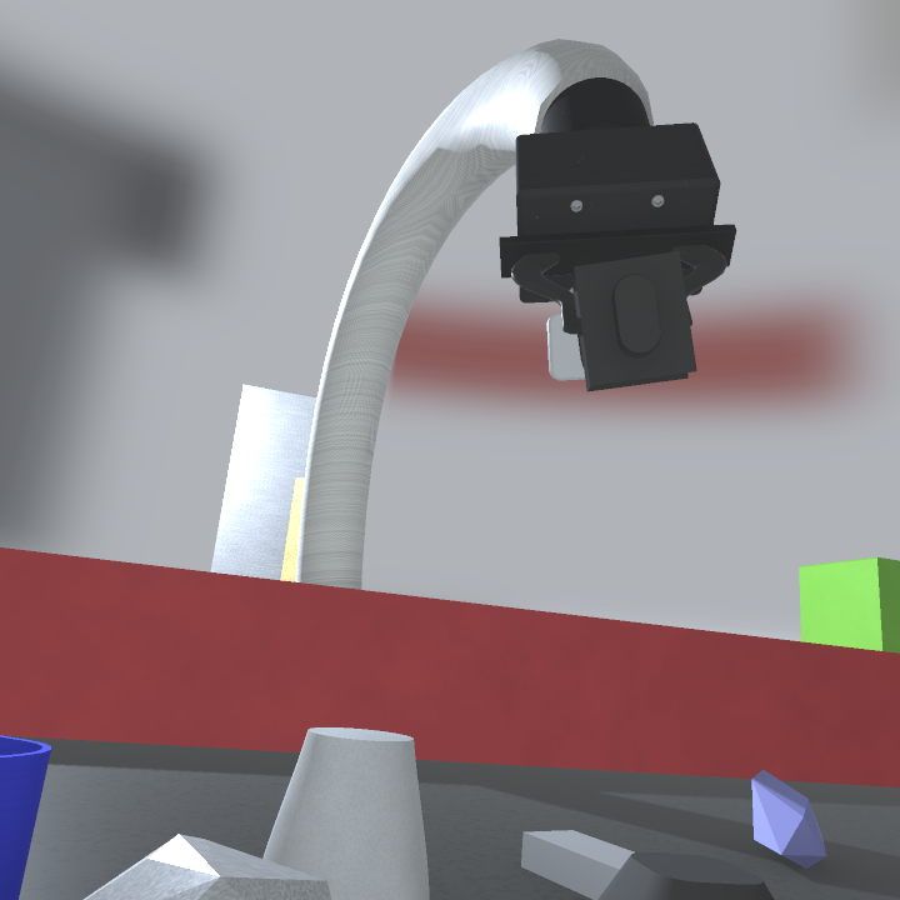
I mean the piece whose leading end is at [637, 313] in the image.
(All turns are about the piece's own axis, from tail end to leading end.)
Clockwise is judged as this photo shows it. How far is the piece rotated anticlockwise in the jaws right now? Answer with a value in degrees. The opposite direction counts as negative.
+6
